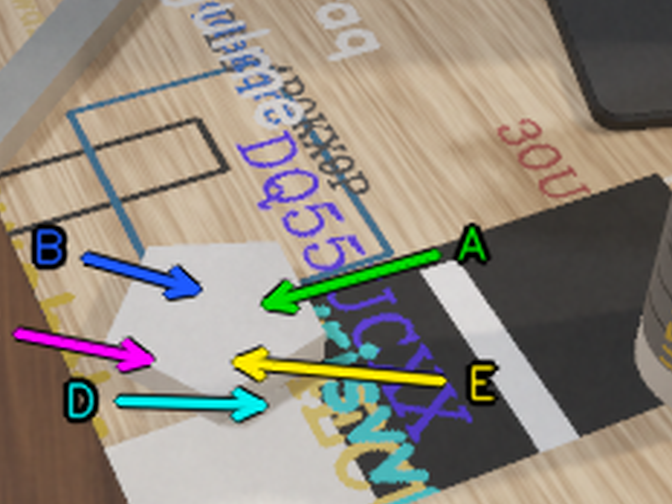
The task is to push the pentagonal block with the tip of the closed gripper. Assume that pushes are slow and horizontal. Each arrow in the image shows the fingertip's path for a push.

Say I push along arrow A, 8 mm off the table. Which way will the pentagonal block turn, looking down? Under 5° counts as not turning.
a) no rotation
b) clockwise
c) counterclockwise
a

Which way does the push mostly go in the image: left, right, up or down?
left

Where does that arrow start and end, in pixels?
From (435, 254) to (268, 303)
